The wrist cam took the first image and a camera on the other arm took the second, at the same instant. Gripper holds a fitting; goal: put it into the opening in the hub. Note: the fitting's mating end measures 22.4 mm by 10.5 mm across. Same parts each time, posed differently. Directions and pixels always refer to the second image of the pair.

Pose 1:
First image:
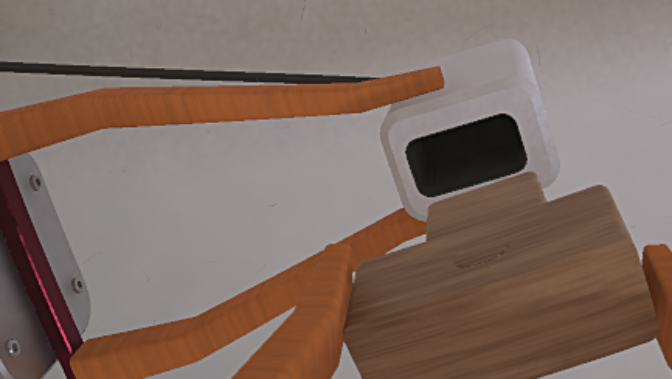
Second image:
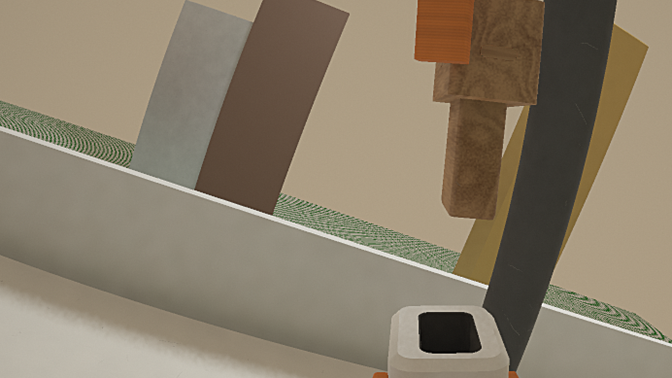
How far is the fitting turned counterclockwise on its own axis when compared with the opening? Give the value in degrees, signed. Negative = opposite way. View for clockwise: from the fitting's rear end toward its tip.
2

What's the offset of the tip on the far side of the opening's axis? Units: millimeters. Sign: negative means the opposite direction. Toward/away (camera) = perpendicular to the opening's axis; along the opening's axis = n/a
4

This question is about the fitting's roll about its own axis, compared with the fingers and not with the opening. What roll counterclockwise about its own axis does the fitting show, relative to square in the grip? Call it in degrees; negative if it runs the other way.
20

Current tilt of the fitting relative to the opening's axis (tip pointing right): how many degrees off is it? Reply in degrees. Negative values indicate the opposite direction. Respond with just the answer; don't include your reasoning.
-5

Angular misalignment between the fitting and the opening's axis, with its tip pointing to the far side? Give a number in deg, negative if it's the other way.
-2
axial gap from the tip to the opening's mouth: 29 mm

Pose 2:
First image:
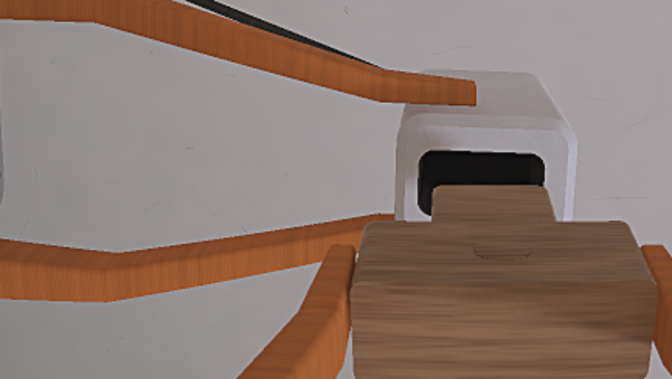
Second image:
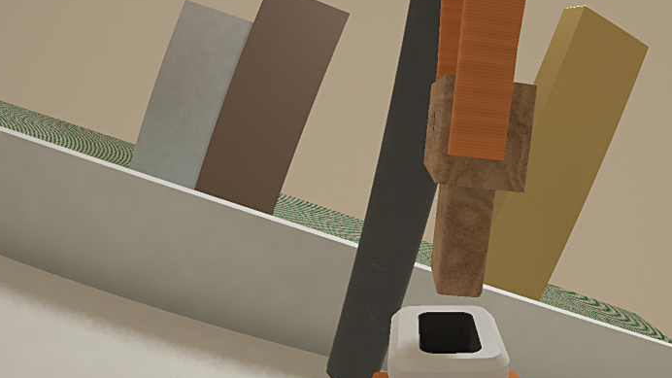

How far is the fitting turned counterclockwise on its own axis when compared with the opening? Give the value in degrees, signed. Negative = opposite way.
2

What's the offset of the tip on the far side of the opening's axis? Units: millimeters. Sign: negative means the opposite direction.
1

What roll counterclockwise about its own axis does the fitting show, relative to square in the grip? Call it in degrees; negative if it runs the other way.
0

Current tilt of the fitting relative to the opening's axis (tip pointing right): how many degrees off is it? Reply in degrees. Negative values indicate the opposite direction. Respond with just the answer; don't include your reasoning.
-6

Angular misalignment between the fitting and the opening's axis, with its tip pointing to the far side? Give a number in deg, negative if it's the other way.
-1
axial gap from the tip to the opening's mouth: 12 mm

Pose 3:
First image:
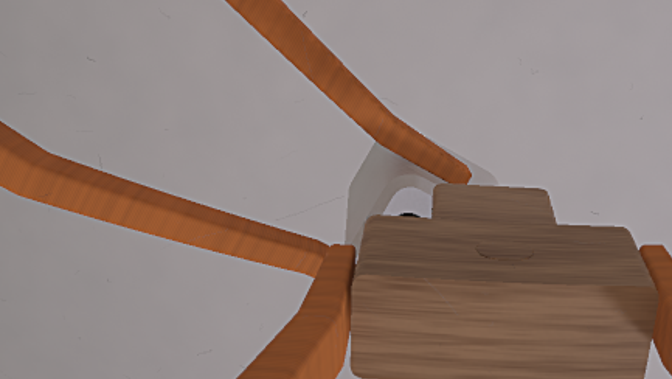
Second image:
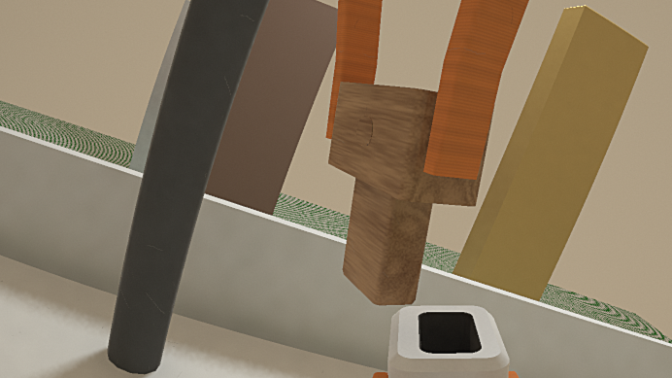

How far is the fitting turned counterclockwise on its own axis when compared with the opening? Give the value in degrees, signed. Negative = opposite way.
27

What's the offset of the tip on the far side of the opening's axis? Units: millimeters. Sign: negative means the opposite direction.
0

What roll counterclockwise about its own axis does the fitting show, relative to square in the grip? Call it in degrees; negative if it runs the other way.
-3

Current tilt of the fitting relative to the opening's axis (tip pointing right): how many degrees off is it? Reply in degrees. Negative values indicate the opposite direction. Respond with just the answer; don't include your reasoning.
-10

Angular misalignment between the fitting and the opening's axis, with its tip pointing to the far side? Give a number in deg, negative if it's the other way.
0
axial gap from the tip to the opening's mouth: 11 mm

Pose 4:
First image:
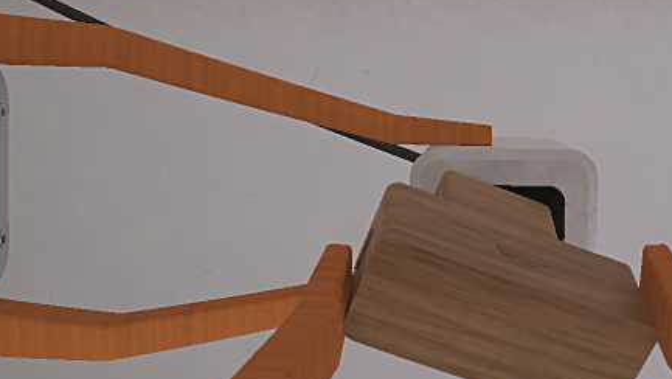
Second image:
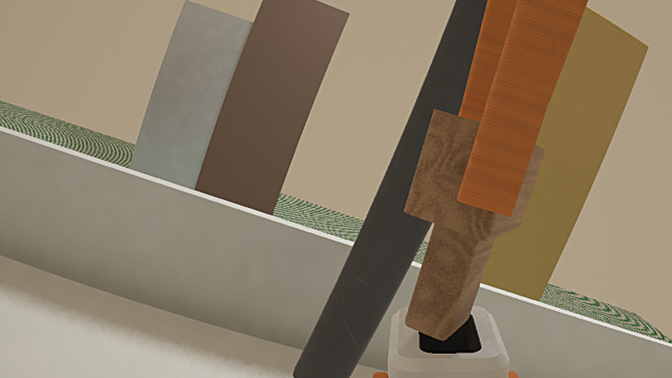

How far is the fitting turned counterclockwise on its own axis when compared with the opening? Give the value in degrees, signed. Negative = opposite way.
-22

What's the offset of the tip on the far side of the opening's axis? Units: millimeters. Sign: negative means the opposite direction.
-2

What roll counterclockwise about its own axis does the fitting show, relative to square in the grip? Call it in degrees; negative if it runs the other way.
-22

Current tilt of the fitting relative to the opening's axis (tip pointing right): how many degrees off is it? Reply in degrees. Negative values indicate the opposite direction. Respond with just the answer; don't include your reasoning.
-16

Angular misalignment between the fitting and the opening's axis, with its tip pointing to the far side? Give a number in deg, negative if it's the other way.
-3
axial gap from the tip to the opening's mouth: 3 mm
